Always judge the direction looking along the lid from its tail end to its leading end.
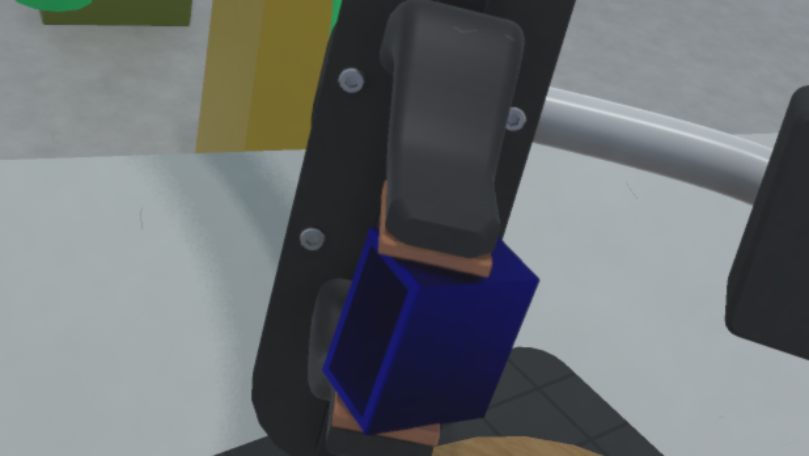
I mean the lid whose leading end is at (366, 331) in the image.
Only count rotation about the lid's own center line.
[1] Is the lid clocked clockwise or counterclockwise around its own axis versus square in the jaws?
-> Counterclockwise
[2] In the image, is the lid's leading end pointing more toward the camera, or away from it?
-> Toward
